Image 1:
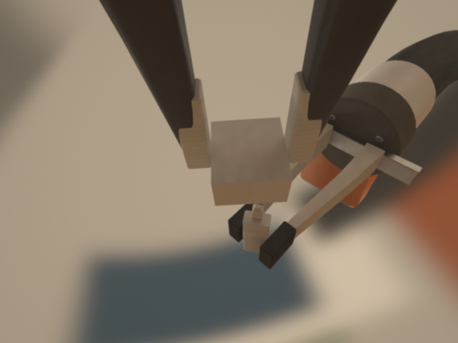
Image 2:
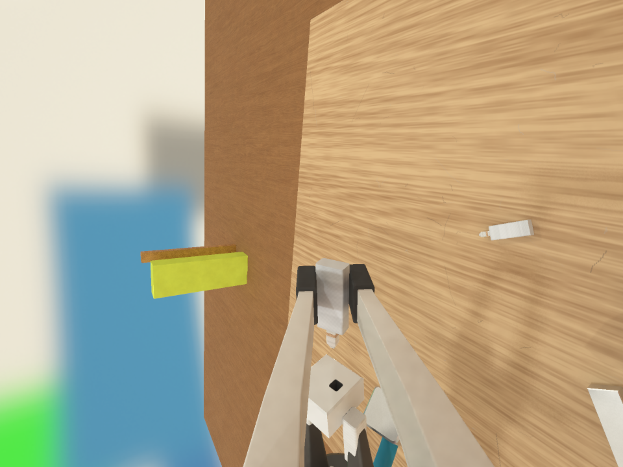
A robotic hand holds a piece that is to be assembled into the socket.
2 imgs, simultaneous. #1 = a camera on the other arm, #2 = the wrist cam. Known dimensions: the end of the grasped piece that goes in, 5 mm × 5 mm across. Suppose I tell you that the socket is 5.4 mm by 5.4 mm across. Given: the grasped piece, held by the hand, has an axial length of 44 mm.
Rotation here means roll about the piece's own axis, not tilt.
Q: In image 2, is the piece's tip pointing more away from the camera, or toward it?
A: away
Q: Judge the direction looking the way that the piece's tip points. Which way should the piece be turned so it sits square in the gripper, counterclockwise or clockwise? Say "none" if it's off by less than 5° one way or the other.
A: counterclockwise
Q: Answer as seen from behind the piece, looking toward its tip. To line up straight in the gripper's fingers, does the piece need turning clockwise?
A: no
